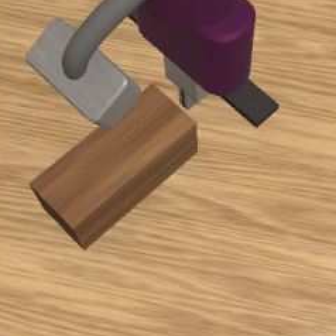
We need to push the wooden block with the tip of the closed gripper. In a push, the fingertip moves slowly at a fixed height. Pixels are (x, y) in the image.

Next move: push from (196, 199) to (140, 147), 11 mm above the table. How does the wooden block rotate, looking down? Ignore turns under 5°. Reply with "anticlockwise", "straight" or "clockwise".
anticlockwise
